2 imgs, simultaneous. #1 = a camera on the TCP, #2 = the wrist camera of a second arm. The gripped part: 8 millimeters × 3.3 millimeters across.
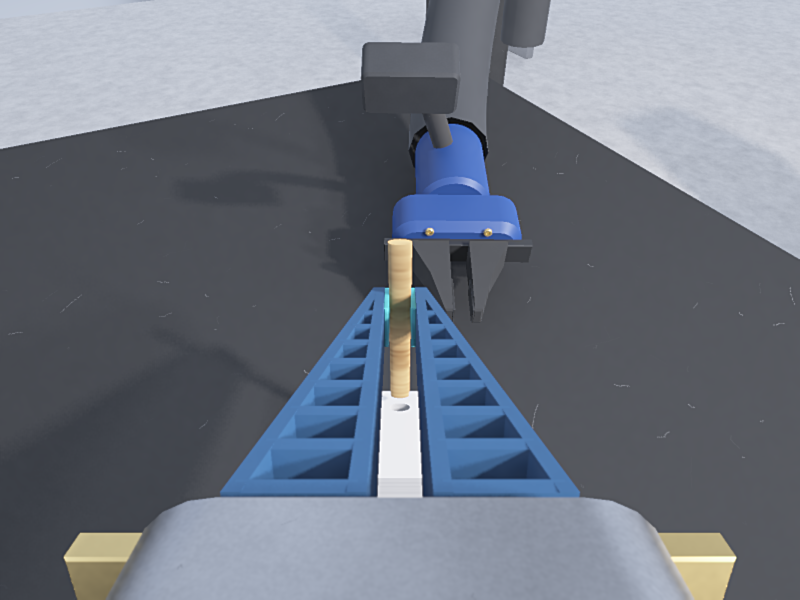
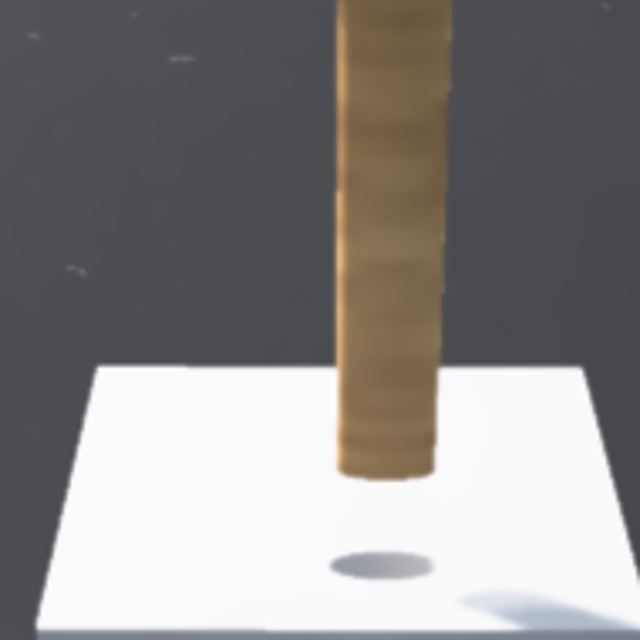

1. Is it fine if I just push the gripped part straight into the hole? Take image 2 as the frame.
Yes. It's lined up and straight, so slide it straight in.
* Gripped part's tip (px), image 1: [399, 395]
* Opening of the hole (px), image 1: [399, 407]
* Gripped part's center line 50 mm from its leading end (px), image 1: [399, 310]
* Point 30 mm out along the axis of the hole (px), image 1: [399, 362]
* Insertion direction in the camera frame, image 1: [0.00, 0.74, 0.67]
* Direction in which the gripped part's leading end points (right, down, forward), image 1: [0.00, 0.74, 0.67]
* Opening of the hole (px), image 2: [384, 565]
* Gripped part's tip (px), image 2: [385, 471]
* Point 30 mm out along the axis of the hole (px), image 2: [391, 226]
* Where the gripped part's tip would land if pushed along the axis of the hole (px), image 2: [383, 563]
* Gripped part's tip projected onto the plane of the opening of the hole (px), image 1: [399, 407]
